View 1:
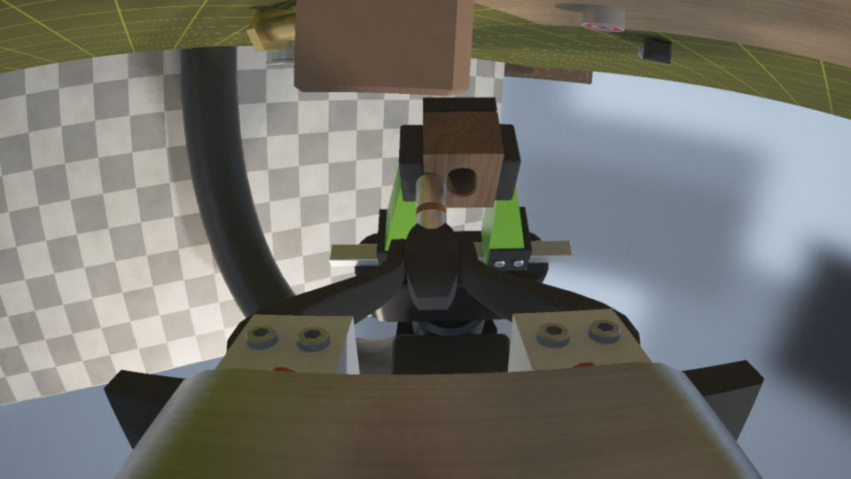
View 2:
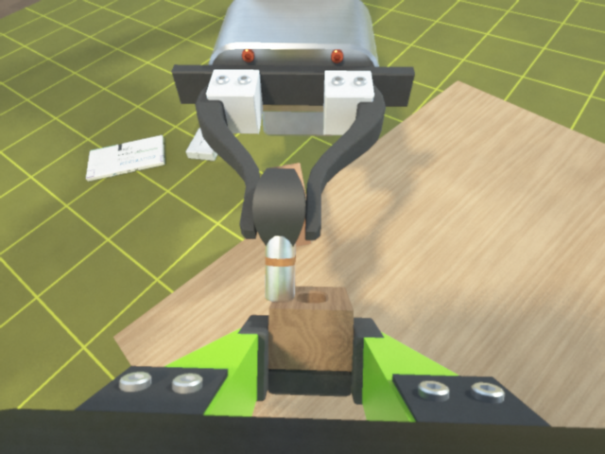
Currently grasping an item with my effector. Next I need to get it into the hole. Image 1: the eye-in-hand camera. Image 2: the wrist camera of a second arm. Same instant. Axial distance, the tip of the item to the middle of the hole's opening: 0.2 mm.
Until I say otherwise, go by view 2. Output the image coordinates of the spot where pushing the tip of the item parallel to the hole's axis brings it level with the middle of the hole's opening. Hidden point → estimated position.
(280, 296)
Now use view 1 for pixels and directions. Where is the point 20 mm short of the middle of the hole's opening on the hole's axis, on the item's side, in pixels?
(465, 243)
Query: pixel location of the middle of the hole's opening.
(461, 183)
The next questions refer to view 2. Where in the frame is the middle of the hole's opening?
(311, 296)
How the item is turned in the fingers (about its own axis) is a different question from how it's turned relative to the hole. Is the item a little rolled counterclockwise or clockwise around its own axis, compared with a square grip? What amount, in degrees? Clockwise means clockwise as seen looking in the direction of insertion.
0°
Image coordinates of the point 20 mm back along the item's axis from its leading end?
(281, 228)
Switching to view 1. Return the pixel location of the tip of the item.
(430, 186)
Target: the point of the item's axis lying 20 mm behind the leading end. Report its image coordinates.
(431, 246)
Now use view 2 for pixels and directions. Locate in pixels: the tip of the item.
(280, 296)
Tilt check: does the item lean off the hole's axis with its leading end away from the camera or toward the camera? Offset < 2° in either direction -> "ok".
ok
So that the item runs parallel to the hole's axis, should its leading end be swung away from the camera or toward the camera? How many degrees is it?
0°
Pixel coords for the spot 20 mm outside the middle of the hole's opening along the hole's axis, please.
(312, 229)
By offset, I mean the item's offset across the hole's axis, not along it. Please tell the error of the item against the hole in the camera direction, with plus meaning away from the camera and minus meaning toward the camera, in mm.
-0.9 mm
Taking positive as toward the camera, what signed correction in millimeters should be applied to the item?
-0.9 mm
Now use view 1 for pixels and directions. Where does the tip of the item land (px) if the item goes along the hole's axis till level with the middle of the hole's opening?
(430, 186)
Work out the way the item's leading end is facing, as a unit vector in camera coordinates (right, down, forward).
[-0.01, -0.88, 0.47]
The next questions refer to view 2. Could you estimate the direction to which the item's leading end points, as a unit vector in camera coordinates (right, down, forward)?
[-0.02, 1.00, 0.08]
